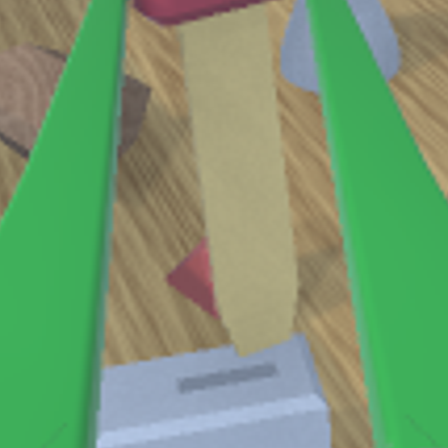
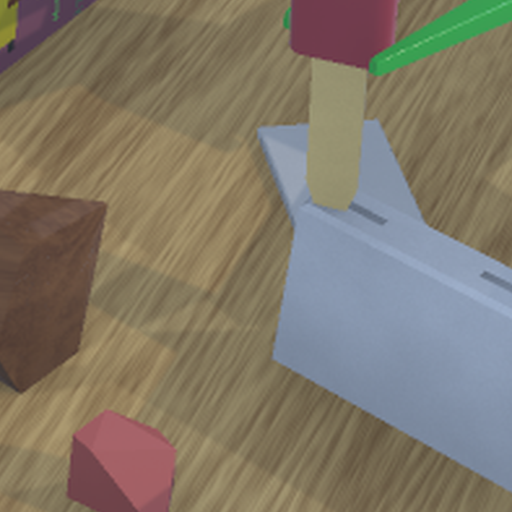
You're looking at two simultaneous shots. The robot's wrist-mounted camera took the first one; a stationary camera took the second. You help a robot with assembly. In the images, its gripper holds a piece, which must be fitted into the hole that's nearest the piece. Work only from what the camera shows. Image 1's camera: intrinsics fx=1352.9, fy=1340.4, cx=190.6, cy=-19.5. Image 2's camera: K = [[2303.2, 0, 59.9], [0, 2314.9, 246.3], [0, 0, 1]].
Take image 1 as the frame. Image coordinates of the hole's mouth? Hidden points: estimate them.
(227, 377)
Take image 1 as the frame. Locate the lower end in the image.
(264, 347)
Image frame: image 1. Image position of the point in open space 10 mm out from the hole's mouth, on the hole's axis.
(220, 320)
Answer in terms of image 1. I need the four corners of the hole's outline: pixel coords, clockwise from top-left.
(176, 379), (274, 362), (278, 375), (179, 393)
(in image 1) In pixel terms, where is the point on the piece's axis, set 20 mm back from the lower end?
(247, 217)
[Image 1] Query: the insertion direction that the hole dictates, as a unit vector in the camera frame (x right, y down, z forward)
[0.10, 0.89, 0.45]
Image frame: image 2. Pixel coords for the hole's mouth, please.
(360, 210)
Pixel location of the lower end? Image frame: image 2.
(330, 206)
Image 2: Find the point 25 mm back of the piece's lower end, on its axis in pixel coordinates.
(335, 132)
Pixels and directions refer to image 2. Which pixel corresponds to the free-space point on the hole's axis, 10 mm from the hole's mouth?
(367, 177)
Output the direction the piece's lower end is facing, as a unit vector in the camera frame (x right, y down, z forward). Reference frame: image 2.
[0.05, 0.64, 0.77]
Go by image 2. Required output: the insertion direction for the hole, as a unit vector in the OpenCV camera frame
[-0.07, 0.75, 0.66]
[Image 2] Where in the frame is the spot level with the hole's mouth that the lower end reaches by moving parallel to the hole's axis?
(330, 207)
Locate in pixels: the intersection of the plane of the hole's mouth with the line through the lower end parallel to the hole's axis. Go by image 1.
(264, 349)
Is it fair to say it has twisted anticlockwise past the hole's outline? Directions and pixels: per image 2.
Yes
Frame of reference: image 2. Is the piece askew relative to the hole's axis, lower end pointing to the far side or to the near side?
far side
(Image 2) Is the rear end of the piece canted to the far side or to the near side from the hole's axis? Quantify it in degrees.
10° to the near side
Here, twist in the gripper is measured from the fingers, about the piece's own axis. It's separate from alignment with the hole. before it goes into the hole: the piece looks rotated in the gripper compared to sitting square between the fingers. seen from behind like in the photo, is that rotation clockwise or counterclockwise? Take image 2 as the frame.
counterclockwise
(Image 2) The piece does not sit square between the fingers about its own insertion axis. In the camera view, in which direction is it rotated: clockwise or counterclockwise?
Counterclockwise
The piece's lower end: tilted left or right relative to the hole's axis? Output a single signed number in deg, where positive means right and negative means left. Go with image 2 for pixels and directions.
4
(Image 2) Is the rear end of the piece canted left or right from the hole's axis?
left
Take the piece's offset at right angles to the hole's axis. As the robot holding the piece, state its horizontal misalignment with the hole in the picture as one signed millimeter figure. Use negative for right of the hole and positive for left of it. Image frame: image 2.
+7.0 mm
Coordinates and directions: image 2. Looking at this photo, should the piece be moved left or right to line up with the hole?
It should be moved right.
